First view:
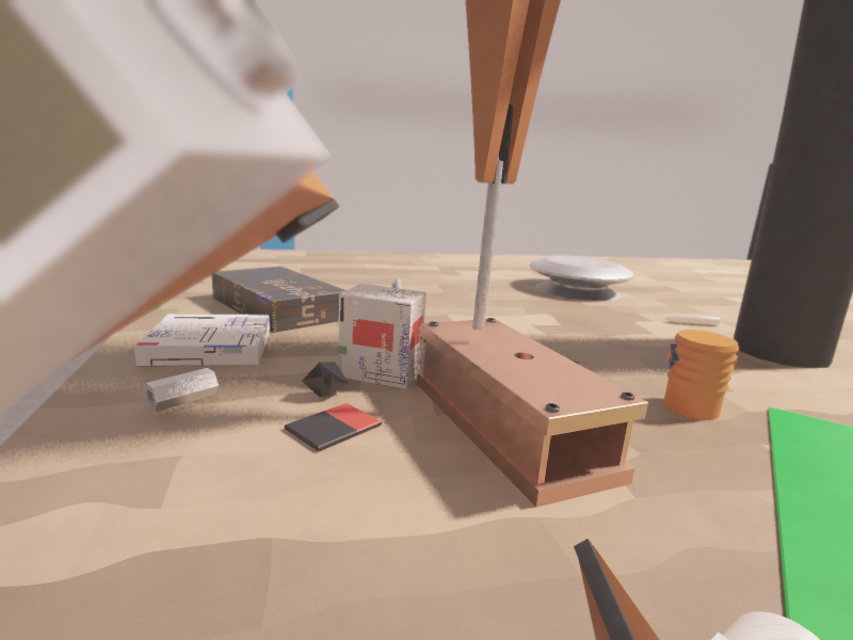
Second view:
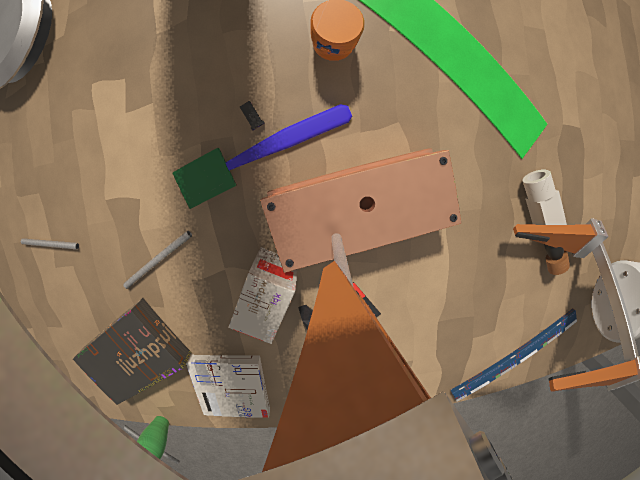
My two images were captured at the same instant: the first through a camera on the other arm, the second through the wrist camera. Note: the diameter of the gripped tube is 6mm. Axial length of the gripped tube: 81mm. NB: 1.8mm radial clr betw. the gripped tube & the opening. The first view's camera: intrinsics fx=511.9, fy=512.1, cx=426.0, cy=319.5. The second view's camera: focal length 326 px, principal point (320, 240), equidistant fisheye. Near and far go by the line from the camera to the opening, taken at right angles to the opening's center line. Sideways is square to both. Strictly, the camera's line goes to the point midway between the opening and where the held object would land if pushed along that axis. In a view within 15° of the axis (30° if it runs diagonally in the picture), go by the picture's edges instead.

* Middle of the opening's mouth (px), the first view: (523, 356)
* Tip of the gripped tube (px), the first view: (478, 328)
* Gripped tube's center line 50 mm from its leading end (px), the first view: (489, 228)
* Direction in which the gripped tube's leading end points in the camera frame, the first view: [-0.08, 0.96, 0.26]
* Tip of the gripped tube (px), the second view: (336, 238)
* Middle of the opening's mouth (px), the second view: (367, 204)
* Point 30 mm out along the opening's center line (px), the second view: (376, 215)
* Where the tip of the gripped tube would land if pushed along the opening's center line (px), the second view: (335, 234)
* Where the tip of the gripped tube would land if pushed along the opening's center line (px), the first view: (476, 342)
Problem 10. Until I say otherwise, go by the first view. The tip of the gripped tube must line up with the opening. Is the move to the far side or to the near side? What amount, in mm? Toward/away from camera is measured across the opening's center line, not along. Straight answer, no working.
Near side, 12.2 mm
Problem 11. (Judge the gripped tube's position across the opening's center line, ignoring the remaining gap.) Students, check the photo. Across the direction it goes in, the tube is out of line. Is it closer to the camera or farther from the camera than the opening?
Farther
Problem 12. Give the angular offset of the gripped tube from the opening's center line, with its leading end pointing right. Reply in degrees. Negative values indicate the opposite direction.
-1
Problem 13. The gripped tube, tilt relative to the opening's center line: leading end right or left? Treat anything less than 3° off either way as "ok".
ok
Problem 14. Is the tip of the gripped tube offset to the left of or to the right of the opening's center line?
Left
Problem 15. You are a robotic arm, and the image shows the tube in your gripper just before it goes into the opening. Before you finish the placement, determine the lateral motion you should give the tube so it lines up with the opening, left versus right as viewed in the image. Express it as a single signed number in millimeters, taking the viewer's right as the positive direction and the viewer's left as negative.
+23.6 mm
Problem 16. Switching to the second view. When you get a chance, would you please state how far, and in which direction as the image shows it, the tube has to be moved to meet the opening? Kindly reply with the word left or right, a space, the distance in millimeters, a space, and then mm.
right 25.3 mm
